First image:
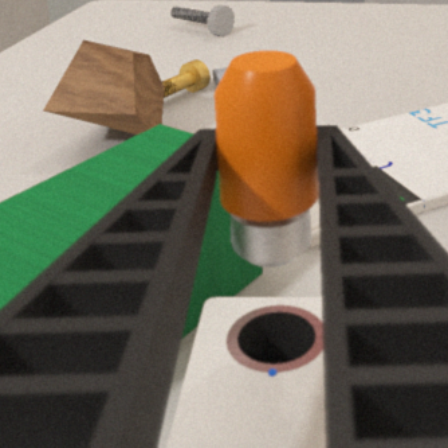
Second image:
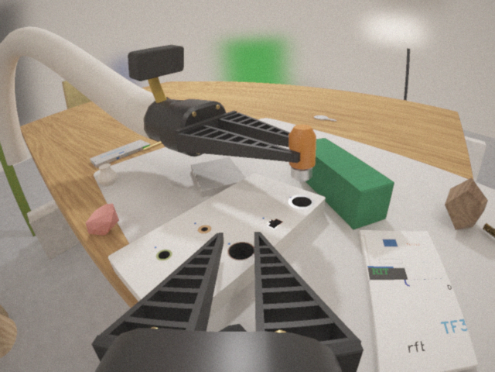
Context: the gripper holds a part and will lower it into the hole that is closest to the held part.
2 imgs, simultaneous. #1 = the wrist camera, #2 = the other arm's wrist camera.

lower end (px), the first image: x=272, y=250
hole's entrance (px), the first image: x=276, y=336
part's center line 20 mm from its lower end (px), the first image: x=268, y=171
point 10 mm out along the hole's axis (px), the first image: x=275, y=299
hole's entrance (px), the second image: x=301, y=201
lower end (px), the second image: x=301, y=178
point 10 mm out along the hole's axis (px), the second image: x=302, y=192
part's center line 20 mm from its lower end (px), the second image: x=302, y=156
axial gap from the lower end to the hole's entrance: 23.7 mm
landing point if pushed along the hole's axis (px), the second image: x=300, y=201
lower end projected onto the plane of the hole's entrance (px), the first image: x=276, y=341

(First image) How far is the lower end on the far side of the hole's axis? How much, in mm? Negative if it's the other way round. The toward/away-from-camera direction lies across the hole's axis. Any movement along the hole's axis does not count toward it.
-1.5

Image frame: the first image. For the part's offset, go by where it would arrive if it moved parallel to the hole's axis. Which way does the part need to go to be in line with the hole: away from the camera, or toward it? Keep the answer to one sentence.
It needs to go away from the camera.

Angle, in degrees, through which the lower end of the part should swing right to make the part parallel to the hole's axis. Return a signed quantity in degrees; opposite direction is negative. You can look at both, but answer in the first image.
0
